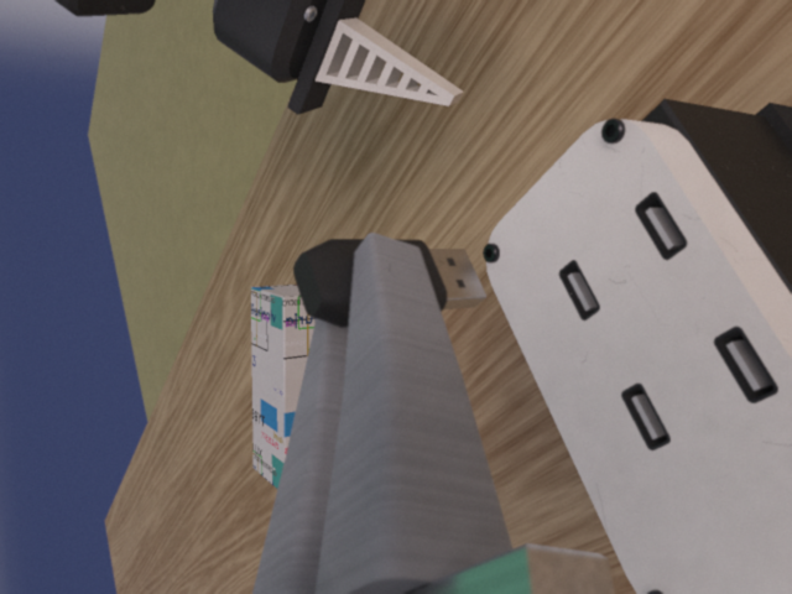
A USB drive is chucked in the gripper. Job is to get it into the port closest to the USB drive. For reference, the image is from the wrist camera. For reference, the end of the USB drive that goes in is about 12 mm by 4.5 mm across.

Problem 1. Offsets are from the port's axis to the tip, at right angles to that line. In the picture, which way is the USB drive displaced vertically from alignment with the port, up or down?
Up

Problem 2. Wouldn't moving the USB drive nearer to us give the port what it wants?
Yes

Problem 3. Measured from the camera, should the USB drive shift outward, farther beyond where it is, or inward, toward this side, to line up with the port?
Inward

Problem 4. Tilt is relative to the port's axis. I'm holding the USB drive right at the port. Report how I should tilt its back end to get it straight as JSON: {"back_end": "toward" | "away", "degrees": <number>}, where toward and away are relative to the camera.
{"back_end": "away", "degrees": 2}
